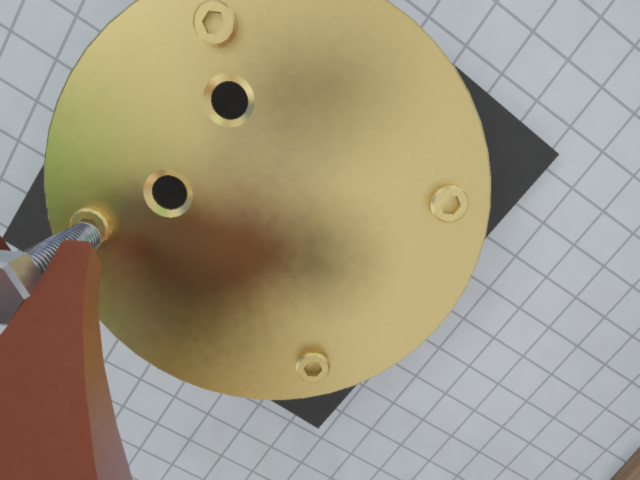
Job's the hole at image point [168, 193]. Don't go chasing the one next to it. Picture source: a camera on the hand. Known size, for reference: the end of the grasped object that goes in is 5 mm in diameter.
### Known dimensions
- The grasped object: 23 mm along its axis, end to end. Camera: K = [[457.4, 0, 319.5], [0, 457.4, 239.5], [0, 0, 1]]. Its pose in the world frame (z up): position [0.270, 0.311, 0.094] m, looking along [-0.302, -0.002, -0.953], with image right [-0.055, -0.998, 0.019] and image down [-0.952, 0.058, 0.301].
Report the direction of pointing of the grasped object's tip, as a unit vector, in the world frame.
[-0.01, -0.01, -1.00]

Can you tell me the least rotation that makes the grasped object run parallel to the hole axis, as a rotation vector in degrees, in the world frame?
[0, -1, 0]

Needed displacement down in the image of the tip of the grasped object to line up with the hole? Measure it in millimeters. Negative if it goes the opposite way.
-5.3

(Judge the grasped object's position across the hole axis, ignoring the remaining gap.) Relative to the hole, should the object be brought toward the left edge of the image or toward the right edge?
It should be brought toward the right edge.

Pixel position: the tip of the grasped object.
(85, 236)

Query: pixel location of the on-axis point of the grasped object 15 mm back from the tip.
(29, 270)

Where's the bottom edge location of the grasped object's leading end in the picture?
(88, 251)

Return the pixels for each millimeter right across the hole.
5.9

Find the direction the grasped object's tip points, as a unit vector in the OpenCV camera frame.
[-0.01, -0.29, 0.96]

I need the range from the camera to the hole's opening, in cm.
8.2 cm

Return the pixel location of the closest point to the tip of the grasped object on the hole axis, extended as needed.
(153, 203)

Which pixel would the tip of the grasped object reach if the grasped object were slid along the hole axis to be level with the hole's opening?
(106, 223)

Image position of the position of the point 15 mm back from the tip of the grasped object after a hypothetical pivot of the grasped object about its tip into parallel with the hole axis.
(30, 271)
